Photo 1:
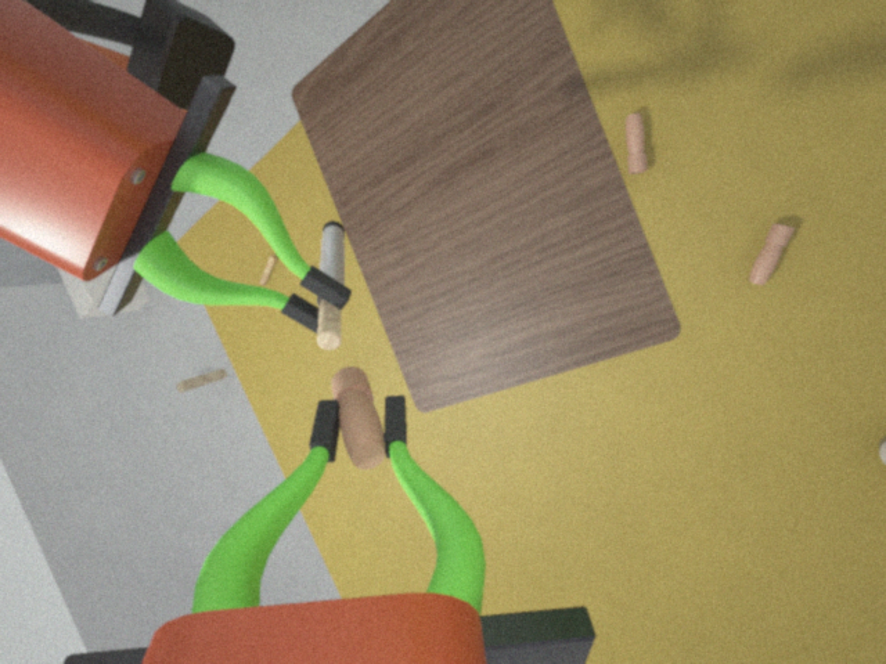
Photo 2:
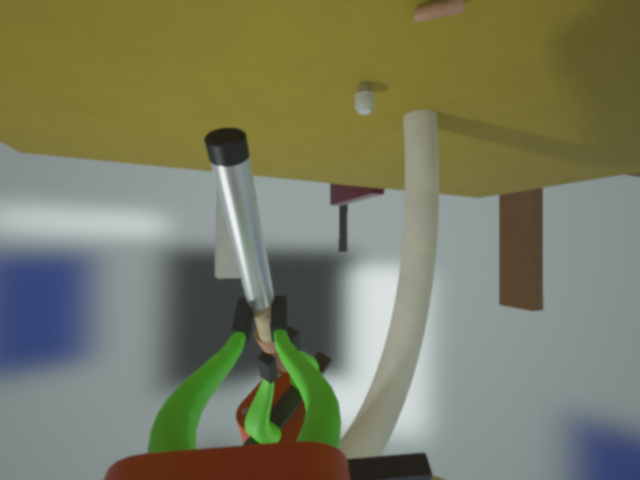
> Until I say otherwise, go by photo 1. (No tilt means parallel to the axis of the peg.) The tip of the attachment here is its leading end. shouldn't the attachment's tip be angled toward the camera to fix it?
yes

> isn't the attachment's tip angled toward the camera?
no

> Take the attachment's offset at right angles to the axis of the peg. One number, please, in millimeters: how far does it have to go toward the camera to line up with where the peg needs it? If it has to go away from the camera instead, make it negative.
+8.2 mm

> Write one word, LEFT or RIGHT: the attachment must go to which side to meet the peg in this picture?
LEFT

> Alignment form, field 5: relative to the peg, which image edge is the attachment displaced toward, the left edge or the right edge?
Right edge

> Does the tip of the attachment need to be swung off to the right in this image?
Yes.

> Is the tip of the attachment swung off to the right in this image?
No.

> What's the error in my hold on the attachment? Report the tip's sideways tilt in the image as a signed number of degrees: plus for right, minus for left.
-7°
